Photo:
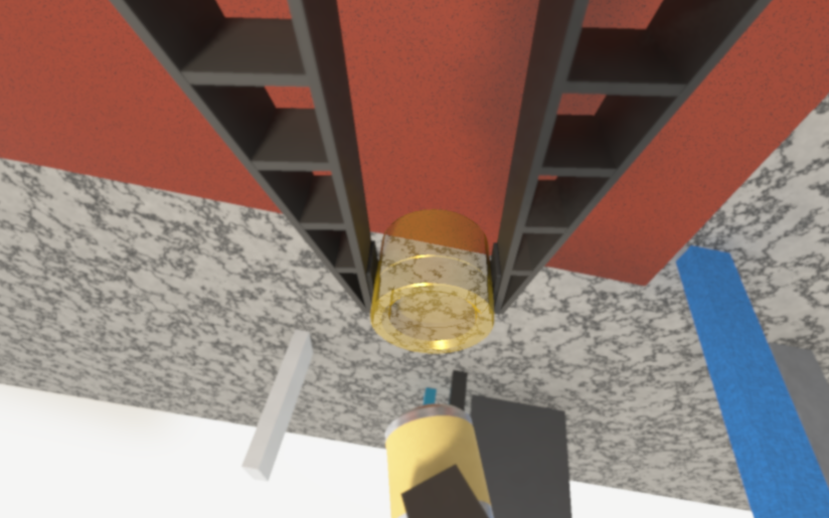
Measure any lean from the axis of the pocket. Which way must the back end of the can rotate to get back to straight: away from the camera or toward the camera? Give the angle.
Away from the camera, 7°

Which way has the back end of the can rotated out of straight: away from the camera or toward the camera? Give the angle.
Toward the camera, 7°

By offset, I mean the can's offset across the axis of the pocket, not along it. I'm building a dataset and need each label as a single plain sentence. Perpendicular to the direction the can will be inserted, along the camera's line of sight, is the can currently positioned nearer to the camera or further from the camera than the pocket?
It is positioned further from the camera.

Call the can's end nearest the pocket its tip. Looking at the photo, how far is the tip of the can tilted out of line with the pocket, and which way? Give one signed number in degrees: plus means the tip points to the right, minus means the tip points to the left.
-10°

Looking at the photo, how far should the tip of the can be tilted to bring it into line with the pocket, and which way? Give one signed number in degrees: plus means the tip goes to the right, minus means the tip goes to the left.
10°

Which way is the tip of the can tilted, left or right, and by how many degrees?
Left, 10 degrees
